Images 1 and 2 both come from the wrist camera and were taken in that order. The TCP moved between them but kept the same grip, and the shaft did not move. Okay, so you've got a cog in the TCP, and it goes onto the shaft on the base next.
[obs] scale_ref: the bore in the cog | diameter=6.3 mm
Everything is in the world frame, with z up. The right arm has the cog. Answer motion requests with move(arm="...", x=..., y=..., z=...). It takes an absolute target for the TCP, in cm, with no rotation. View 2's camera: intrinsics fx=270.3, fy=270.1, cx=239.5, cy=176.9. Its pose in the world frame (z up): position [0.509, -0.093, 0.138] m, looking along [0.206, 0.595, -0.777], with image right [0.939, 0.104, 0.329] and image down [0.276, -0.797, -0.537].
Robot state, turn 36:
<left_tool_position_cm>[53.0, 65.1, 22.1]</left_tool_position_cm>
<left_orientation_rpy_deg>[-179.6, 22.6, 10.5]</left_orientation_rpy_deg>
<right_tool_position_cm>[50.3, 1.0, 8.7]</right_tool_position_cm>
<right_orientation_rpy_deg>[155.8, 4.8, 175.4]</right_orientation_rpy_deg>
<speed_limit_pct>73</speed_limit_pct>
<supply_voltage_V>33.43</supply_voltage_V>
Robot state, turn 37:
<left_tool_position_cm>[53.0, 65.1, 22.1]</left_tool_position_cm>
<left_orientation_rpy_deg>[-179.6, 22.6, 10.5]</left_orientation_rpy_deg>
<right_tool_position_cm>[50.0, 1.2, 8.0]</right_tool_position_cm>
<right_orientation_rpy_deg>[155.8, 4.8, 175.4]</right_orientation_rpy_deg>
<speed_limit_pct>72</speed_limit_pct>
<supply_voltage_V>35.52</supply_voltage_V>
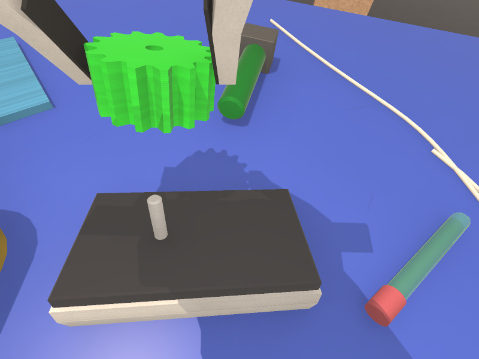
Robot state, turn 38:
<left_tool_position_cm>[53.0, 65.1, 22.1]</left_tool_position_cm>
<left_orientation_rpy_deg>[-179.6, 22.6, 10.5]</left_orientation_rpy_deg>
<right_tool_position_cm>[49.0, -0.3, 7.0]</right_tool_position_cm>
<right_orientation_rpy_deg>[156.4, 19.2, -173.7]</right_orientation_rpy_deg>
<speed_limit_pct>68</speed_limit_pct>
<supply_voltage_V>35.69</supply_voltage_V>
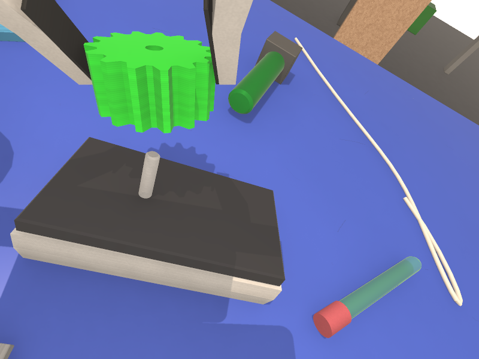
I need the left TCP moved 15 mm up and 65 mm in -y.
move(arm="left", x=53.0, y=58.6, z=23.6)
